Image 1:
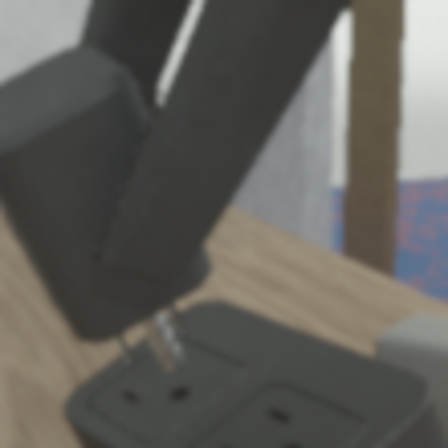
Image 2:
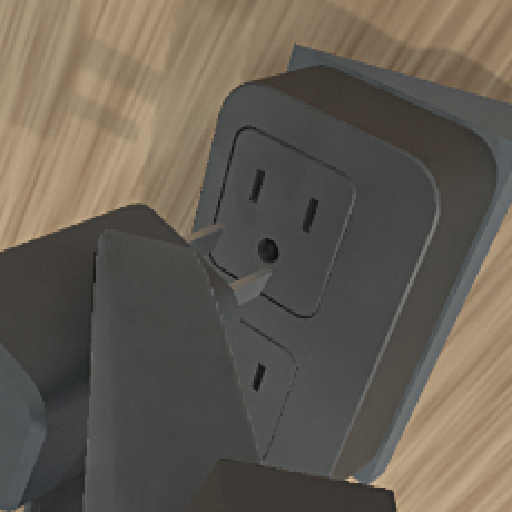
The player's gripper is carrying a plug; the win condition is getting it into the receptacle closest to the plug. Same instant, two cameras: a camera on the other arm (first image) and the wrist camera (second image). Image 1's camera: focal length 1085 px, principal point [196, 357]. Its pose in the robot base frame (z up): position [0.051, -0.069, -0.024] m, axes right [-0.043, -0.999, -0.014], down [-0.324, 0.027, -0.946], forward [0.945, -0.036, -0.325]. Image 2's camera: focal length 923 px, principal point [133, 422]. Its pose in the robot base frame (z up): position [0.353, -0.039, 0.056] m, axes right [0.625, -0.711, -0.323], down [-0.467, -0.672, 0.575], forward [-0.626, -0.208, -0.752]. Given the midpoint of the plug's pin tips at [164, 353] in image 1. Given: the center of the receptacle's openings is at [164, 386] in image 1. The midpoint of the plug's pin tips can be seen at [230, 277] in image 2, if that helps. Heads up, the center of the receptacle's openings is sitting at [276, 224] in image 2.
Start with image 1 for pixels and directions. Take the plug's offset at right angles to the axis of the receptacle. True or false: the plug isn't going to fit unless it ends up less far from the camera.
False

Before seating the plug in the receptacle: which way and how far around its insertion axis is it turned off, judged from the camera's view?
clockwise 13.6°

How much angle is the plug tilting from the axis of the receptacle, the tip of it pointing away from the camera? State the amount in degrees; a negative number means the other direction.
2.5

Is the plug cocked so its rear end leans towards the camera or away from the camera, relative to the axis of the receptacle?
Towards
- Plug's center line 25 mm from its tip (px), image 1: [116, 258]
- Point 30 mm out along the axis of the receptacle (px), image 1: [109, 276]
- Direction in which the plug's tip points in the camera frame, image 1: [0.36, 0.75, 0.55]
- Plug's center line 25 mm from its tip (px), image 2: [136, 321]
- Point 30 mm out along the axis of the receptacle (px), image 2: [173, 268]
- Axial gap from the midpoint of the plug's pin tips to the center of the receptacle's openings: 11.8 mm
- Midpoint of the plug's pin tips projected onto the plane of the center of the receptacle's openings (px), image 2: [266, 260]
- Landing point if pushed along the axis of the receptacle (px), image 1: [184, 396]

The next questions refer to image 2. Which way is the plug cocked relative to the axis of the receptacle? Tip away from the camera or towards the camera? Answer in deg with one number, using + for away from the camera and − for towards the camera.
-2.6

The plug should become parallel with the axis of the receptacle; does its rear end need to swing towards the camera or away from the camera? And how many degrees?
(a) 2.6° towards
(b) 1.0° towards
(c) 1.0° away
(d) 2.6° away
a
